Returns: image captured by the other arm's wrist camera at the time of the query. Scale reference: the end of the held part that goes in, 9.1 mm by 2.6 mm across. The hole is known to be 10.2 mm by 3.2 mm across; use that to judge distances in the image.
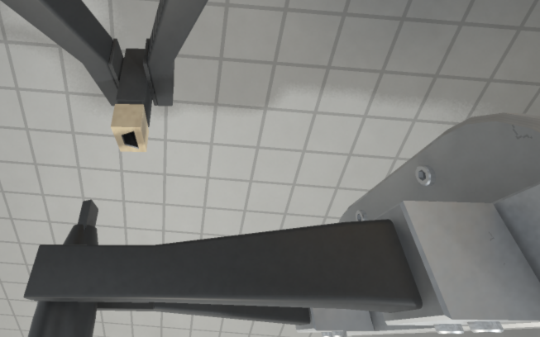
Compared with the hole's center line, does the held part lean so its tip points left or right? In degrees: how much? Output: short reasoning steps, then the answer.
Tip at [90, 204]
20 mm back along its center line: [70, 294]
If it were straight, that would be at [71, 294]
The difference has a component of 1.0 px left
At about 4.62 px/mm, that's 1.0 / 4.62 = 0.2 mm
Its tail end leans asin(0.2 / 20) = 1° that way, so its tip points right
So: Right, 1°
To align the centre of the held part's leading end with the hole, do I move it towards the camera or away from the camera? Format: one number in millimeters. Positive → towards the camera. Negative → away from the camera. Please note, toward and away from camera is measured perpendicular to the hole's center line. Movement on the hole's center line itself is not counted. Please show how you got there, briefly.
Tip at [90, 204], hole at [129, 140]
Gap along the axis ≈ 14.7 mm
Pushed straight in, it lands at [100, 152]
Its miss has a component of 15.9 px away from the camera
Scale that way ≈ 1.47 px/mm
Offset = 15.9 / 1.47 = 10.8 mm
So: 10.8
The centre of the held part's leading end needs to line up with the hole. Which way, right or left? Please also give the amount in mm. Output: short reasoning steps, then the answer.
Tip at [90, 204], hole at [129, 140]
Gap along the axis ≈ 14.7 mm
Pushed straight in, it lands at [100, 152]
Its miss has a component of 26.2 px left
Scale that way ≈ 3.62 px/mm
Offset = 26.2 / 3.62 = 7.2 mm
So: Right, 7.2 mm
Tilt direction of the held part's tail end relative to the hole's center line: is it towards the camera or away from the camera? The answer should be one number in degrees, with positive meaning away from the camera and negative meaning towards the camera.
0
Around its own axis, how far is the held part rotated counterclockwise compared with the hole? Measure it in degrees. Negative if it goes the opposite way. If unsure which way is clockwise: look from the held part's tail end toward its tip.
-1
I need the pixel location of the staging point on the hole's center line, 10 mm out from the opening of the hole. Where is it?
[124, 176]
